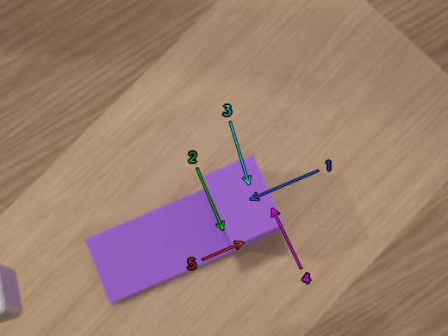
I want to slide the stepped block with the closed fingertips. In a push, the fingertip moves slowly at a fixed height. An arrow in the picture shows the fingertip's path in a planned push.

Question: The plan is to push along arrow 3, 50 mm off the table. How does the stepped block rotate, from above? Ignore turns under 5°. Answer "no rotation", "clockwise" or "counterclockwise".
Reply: clockwise
